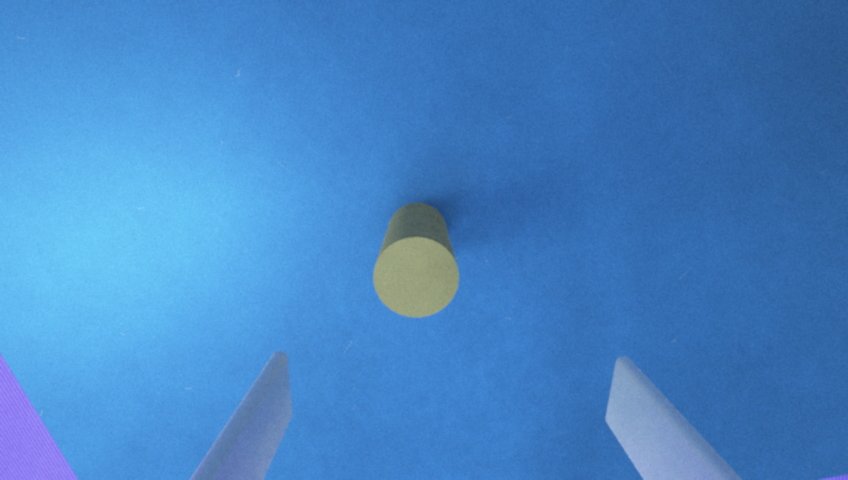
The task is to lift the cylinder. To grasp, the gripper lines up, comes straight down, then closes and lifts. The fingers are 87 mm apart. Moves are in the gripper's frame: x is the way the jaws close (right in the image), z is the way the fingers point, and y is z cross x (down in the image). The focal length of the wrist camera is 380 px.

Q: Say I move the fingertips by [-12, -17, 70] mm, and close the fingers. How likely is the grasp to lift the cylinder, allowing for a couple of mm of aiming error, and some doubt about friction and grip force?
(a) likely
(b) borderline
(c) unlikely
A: a
